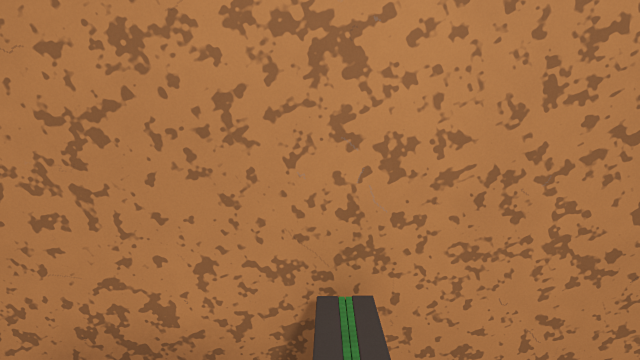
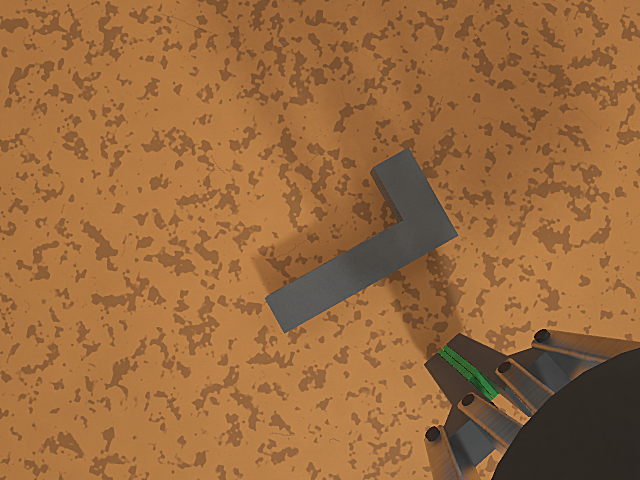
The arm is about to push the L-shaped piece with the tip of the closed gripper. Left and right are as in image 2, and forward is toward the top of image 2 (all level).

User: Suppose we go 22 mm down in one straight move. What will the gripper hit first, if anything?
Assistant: The table
